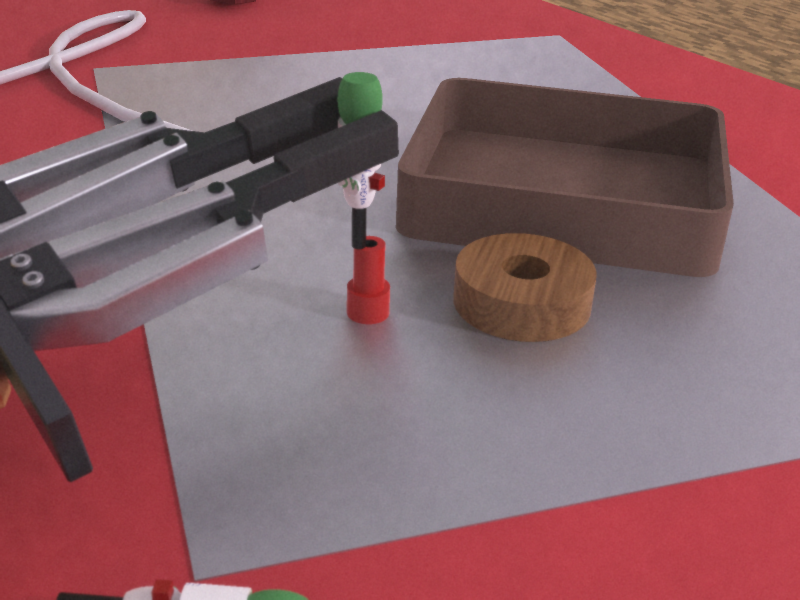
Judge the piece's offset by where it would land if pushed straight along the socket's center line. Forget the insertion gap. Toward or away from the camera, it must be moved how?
Away from the camera
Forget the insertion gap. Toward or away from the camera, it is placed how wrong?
Too much toward the camera
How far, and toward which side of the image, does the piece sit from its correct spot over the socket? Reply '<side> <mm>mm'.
left 3.4mm
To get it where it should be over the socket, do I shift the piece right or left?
right
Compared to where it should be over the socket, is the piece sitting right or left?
left
